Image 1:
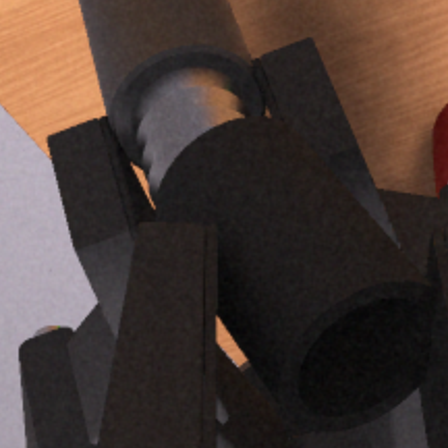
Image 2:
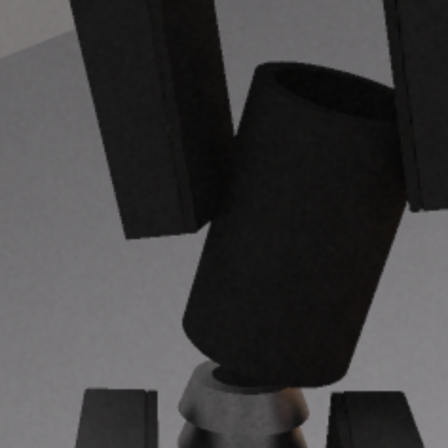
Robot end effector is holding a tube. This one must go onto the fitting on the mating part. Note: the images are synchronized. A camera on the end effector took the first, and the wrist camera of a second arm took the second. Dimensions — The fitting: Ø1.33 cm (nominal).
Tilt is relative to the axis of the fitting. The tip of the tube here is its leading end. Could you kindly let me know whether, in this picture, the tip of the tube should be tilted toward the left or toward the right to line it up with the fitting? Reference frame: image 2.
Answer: The tip should be tilted toward the right.

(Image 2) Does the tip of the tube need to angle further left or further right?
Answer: Further right

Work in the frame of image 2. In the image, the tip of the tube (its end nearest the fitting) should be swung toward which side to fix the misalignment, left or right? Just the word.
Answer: right

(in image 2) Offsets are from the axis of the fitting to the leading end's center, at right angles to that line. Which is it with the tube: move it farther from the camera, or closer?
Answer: Move it closer to the camera, 2.8 mm.

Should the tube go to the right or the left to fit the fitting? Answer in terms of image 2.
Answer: It should go to the left.

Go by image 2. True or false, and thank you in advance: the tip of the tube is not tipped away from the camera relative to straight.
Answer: False

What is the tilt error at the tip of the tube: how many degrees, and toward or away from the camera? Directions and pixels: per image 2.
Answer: 5° away from the camera

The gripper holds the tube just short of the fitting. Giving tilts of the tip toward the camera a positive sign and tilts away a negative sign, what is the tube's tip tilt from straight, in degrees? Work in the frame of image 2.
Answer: -5°
